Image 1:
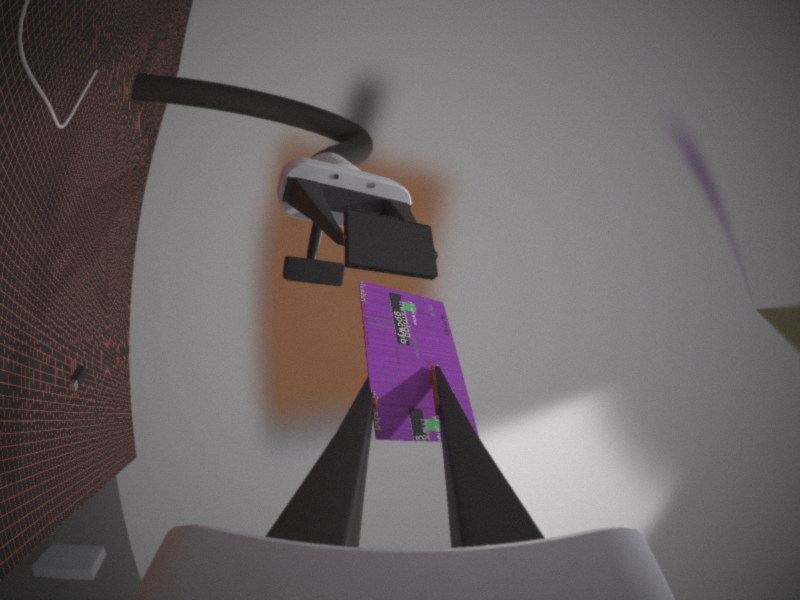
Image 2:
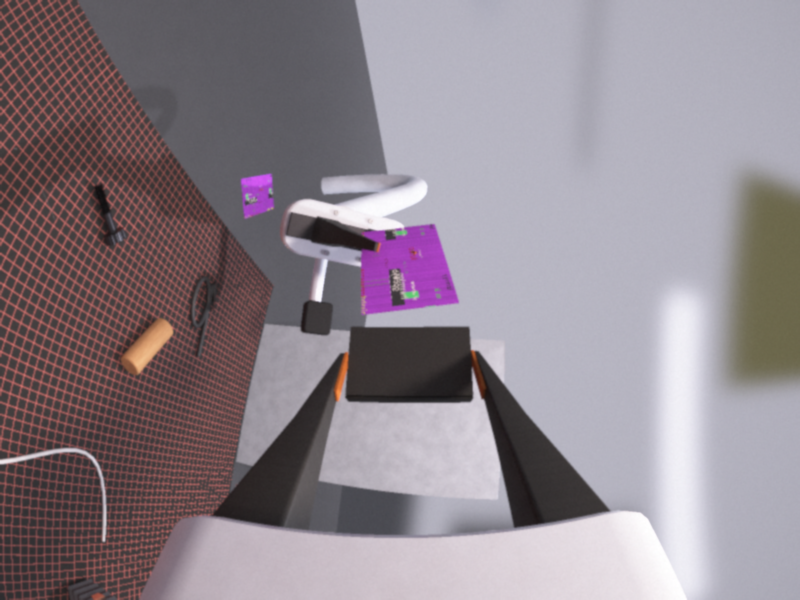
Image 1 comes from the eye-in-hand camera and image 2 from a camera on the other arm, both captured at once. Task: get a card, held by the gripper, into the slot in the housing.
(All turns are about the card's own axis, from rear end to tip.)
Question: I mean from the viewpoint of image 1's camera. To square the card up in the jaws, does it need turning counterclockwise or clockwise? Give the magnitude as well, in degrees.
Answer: Counterclockwise, 30°
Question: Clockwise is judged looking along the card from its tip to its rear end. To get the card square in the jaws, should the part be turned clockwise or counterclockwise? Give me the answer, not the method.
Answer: Clockwise
